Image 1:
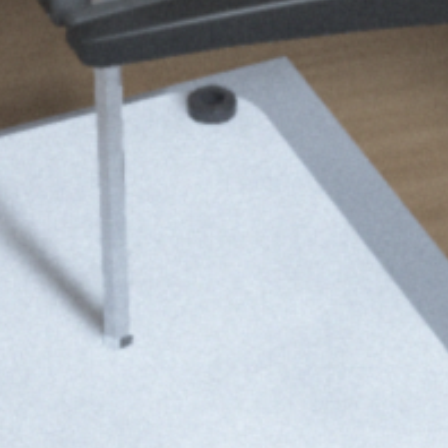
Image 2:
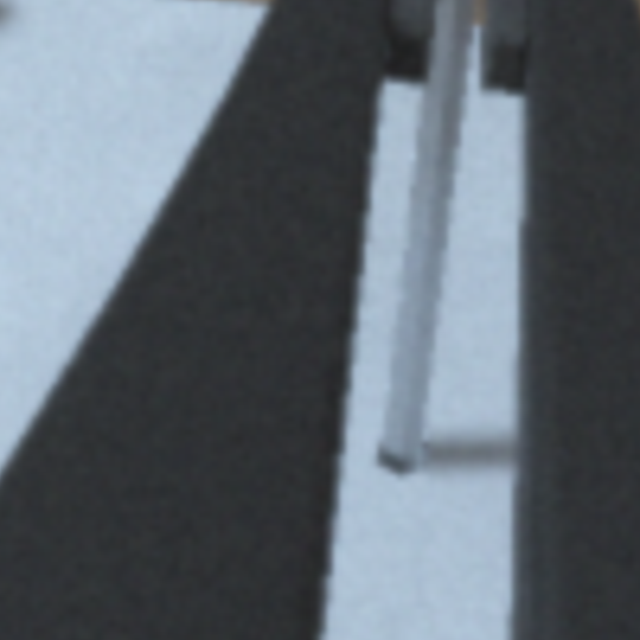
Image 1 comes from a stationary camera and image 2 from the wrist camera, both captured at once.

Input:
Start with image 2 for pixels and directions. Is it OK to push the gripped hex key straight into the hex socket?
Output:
Yes. It's lined up and straight, so slide it straight in.
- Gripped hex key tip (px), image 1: (117, 332)
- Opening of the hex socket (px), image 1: (116, 338)
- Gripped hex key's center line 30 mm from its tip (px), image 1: (109, 115)
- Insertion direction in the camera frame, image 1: [0.08, 0.84, 0.53]
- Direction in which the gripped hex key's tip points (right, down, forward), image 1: [0.07, 0.84, 0.53]
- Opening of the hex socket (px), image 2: (403, 454)
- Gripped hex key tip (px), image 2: (401, 443)
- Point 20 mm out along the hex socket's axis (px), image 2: (429, 227)
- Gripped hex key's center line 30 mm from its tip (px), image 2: (443, 90)
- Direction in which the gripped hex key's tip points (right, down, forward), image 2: [-0.12, 0.86, 0.50]
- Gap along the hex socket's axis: 1 mm
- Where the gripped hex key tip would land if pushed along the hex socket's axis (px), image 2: (400, 455)
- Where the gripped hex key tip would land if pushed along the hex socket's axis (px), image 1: (117, 339)

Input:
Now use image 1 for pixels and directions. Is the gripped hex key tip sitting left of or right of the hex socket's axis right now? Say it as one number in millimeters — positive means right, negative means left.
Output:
0
